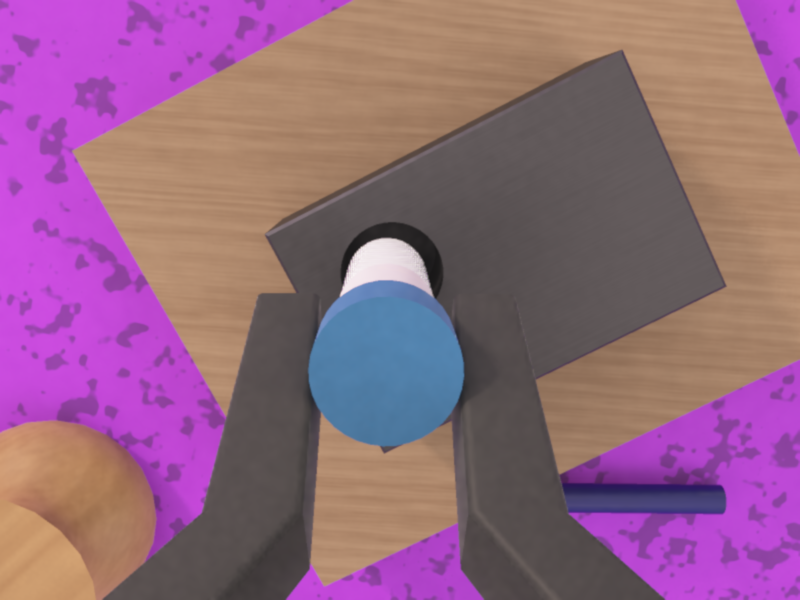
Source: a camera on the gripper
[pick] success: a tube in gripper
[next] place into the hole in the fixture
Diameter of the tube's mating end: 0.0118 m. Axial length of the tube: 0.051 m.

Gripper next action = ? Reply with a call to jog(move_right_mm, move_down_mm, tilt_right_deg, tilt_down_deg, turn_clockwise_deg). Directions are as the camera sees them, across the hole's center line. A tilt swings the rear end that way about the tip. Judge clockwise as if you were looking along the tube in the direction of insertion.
jog(0.8, -0.2, 0, 0, 0)
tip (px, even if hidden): (386, 276)
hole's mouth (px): (392, 273)
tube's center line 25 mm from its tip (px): (386, 311)
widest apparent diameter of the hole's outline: 103 px
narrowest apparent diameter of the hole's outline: 101 px
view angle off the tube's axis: 9.8°
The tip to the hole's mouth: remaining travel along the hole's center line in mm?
Unclear from nearly end-on: roughly 0 to 12 mm. A look from the side would help.
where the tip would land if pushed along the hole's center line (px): (386, 274)
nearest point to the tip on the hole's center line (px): (392, 275)
